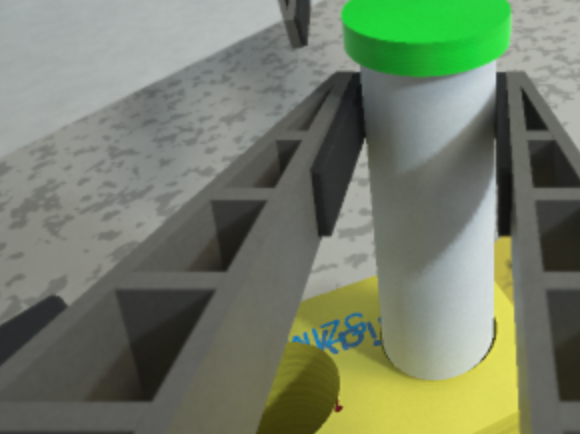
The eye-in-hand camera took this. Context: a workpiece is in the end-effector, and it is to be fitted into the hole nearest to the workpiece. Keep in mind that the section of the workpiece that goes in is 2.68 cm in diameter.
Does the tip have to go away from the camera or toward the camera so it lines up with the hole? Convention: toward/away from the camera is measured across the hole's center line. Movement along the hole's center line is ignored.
Away
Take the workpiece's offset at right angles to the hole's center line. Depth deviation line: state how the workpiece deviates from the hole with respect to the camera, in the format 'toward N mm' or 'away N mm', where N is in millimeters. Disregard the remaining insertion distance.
toward 2.4 mm
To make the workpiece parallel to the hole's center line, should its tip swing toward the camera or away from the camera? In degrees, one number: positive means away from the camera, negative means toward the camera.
-3
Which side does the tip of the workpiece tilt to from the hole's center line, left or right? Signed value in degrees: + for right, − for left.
0
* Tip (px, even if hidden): (438, 332)
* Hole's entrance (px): (438, 328)
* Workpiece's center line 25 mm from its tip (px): (435, 252)
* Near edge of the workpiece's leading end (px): (439, 377)
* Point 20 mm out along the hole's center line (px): (436, 262)
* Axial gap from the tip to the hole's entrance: 1.2 mm
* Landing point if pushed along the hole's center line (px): (438, 336)
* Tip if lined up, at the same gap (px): (438, 324)
